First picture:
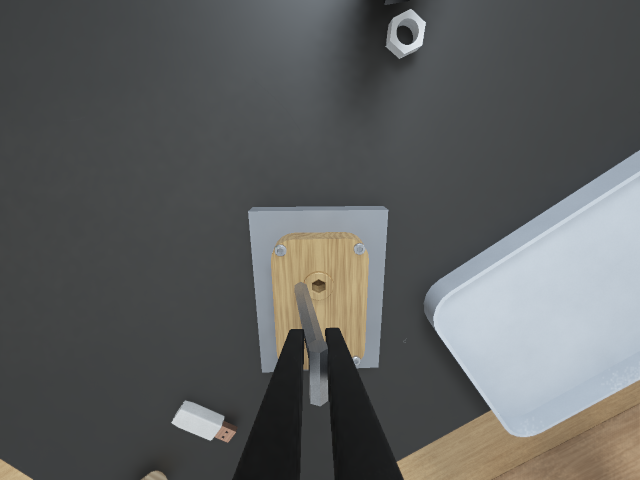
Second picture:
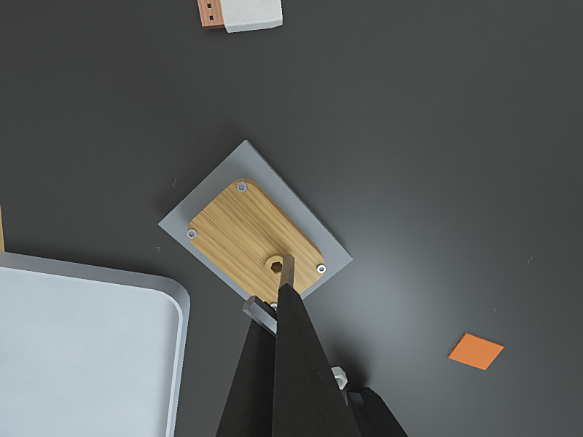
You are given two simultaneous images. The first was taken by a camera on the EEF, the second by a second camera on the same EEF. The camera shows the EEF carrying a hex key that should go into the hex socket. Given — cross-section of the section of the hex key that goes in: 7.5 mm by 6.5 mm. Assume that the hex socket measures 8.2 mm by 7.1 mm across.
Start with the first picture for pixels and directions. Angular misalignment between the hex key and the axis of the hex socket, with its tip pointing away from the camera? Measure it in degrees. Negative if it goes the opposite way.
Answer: 1

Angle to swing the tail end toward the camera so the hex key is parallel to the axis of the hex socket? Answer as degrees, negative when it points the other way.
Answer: -1

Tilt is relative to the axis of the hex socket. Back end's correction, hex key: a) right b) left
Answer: b

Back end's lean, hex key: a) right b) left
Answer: a

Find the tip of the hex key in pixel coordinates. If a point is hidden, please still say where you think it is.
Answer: [300, 287]

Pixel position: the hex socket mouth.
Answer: [318, 287]

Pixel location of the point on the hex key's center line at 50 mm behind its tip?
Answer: [315, 346]

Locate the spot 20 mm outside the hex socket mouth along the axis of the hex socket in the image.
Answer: [319, 306]

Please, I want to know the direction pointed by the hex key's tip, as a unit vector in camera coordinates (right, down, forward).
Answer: [-0.21, -0.29, 0.93]

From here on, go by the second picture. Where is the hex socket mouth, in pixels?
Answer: [277, 267]

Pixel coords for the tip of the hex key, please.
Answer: [288, 258]

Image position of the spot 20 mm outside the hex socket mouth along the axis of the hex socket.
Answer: [277, 285]

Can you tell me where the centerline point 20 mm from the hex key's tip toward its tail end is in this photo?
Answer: [286, 278]

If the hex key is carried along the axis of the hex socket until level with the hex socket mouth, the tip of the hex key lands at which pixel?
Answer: [288, 258]

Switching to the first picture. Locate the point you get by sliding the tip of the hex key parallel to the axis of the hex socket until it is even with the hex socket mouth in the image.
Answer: [300, 287]

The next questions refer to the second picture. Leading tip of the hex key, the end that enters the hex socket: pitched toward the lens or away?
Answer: Toward the lens
